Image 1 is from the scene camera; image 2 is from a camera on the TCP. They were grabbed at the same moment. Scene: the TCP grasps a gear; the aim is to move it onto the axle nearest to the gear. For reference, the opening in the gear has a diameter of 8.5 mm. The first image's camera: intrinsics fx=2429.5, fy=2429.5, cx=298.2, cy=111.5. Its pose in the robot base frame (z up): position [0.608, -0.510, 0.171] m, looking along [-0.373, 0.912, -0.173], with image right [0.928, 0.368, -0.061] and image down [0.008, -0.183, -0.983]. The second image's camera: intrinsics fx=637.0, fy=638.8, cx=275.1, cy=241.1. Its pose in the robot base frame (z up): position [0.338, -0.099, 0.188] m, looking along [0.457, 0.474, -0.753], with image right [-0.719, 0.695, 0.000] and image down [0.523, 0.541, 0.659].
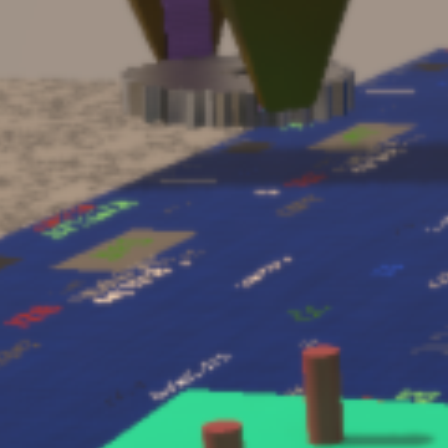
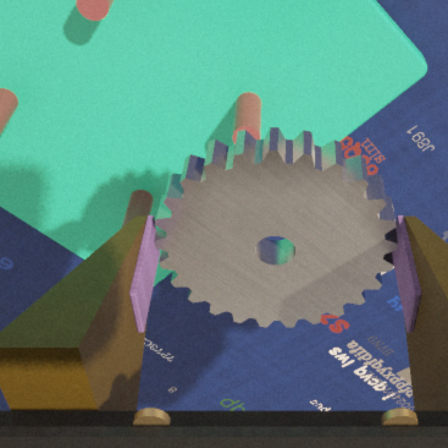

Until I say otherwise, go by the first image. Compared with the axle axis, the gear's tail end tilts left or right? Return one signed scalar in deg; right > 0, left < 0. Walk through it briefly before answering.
Leading end at (238, 107)
10 mm back along its center line: (237, 61)
If it were straight, that would be at (235, 61)
The difference has a component of 2.3 px right
At about 4.64 px/mm, that's 2.3 / 4.64 = 0.5 mm
Its tail end leans asin(0.5 / 10) = 3° that way, so its leading end points left
Answer: +3
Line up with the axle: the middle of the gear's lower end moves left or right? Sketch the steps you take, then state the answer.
Leading end at (238, 107), axle at (320, 351)
Gap along the axis ≈ 54.6 mm
Pushed straight on, it lands at (254, 351)
Its miss has a component of 65.7 px left
Scale that way ≈ 4.56 px/mm
Offset = 65.7 / 4.56 = 14.4 mm
Answer: Right
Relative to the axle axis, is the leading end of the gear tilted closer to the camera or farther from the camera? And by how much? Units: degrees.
1° farther
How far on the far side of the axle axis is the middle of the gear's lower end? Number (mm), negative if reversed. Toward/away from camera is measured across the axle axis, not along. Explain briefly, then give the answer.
The first image: leading end at (238, 107), axle at (320, 351)
The second image: leading end at (276, 226), axle at (246, 138)
Let g be the gap along the axis, d the offset away from the first image's camera, and s the offset to the right in the first image
s ≈ -14.4 mm
In the first image it looks 53.5 mm out along the axis: 0.96 g + 0.27 d = 53.5
In the second image it looks 7.7 mm across the axis (right is positive): 0.95 d - 0.31 s = 7.7
Solving: g = 54.8 mm, d = 3.4 mm
Answer: +3.4
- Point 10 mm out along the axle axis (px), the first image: (317, 306)
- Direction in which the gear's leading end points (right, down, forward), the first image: [0.01, 0.98, 0.18]
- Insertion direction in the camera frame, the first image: [0.06, 0.98, 0.17]
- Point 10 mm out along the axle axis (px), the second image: (245, 157)
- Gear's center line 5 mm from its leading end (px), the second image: (275, 242)
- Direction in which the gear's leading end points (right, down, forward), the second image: [0.03, -0.69, 0.72]
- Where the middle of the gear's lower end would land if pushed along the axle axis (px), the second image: (276, 101)
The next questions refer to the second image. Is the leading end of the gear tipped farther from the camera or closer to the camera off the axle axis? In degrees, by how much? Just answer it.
2° closer
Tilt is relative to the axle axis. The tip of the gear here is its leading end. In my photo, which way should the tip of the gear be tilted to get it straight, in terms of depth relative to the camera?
Away from the camera
